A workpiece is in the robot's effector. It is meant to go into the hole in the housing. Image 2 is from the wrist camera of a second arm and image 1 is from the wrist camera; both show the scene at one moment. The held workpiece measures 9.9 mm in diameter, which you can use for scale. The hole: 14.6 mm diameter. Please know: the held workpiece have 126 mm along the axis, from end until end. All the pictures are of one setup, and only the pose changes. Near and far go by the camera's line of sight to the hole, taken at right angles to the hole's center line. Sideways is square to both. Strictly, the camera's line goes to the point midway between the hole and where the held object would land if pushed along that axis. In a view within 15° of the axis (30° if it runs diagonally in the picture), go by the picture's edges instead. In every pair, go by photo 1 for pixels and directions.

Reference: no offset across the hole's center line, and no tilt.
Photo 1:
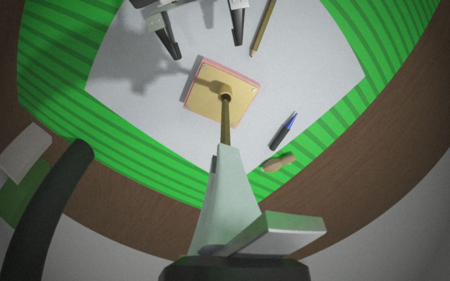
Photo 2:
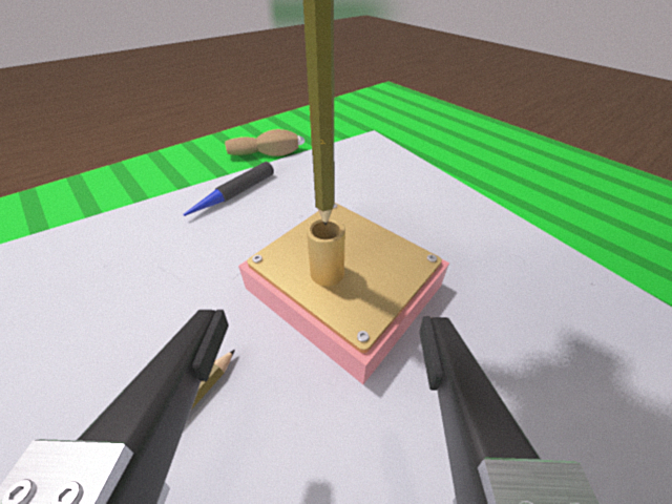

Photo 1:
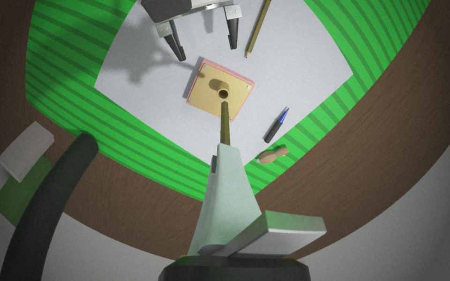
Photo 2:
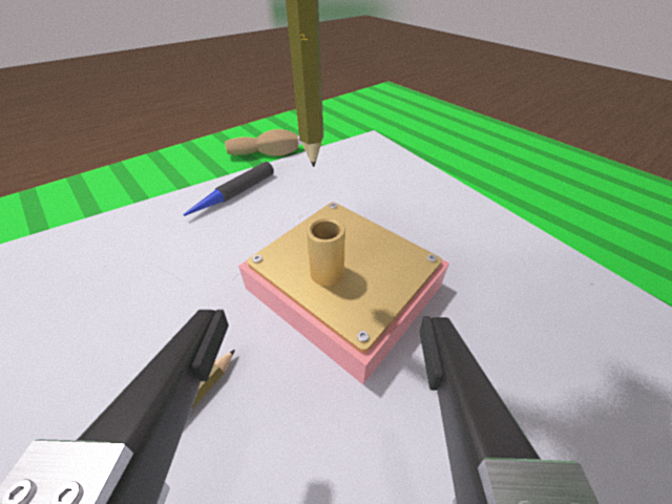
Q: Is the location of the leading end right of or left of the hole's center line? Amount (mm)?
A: 2.4 mm right
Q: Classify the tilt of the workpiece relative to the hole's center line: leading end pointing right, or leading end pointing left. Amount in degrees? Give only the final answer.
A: 0°
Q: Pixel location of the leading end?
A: [224, 100]
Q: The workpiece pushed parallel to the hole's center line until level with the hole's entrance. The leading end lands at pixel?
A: [224, 90]
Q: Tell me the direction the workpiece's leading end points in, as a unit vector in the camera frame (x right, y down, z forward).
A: [-0.01, -0.58, 0.81]
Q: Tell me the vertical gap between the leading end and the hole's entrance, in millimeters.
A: 38.9

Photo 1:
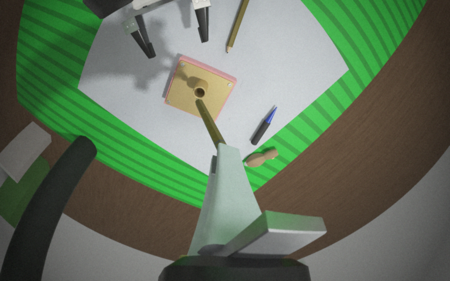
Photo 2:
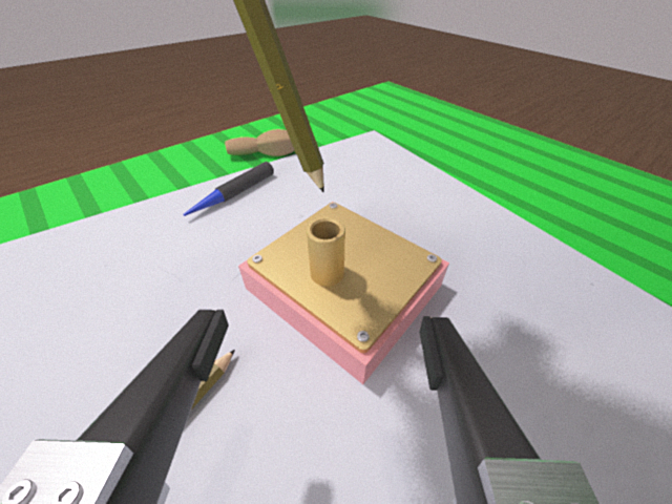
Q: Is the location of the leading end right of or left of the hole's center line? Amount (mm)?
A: 0.6 mm left
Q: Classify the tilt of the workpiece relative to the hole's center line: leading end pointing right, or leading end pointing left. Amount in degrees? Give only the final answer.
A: 19° left
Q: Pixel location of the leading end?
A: [196, 98]
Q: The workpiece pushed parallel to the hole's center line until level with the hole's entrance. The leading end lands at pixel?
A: [199, 91]
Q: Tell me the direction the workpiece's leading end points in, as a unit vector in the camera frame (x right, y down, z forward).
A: [-0.33, -0.60, 0.73]
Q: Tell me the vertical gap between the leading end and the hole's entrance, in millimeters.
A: 23.7

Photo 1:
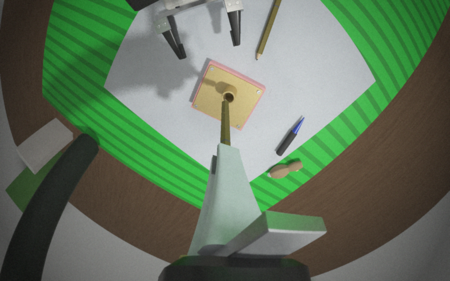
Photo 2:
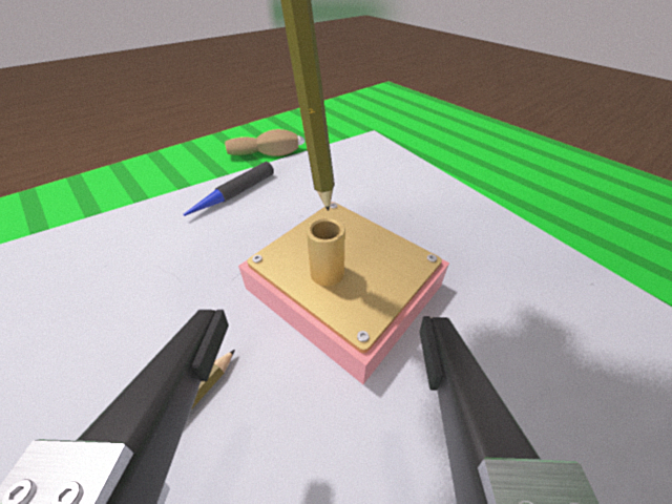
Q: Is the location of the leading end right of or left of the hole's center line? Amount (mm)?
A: 2.9 mm left
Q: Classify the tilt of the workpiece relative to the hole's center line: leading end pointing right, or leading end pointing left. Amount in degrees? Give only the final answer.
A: 9° left
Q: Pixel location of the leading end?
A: [225, 99]
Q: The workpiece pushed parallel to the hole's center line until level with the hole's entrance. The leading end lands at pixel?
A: [226, 96]
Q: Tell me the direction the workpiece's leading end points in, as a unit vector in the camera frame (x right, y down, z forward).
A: [0.00, -0.59, 0.81]
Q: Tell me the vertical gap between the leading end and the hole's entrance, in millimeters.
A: 14.1
